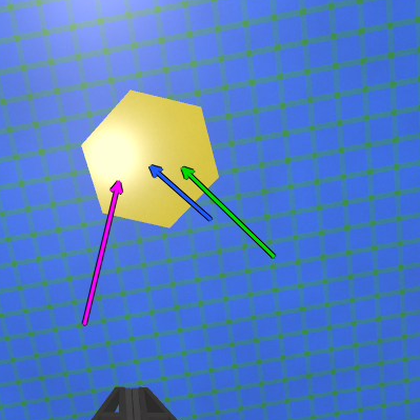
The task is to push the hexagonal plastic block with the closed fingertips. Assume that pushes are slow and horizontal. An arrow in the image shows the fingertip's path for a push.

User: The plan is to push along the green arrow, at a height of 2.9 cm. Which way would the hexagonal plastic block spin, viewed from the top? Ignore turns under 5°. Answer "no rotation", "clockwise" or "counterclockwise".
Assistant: counterclockwise
